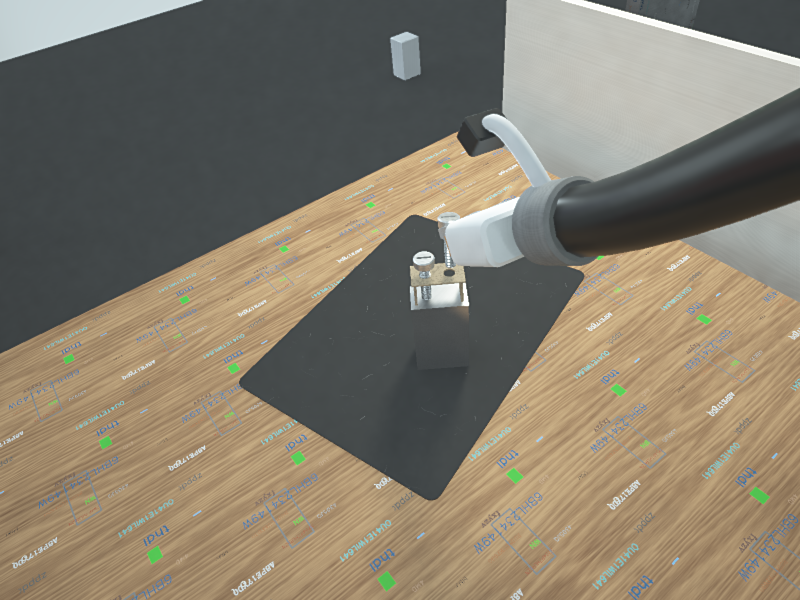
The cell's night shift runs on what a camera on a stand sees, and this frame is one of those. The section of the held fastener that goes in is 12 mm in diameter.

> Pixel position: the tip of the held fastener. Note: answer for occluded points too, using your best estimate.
x=450, y=265

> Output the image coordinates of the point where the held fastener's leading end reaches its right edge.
x=456, y=265

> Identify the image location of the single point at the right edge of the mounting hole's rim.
x=455, y=272

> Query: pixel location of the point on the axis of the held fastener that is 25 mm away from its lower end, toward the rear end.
x=449, y=245

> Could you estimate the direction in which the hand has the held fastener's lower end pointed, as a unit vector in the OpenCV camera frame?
[0.08, 0.81, 0.58]

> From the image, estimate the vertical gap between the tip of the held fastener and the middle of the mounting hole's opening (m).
0.0109

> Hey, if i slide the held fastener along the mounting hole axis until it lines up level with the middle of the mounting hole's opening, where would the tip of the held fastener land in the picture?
x=450, y=272

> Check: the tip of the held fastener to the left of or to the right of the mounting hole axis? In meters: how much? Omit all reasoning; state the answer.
0.0018 m right

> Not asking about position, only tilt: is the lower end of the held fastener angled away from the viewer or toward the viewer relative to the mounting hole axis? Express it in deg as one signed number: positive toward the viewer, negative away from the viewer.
+9

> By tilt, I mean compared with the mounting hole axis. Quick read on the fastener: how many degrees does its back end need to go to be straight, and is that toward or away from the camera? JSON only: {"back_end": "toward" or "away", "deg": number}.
{"back_end": "toward", "deg": 9}
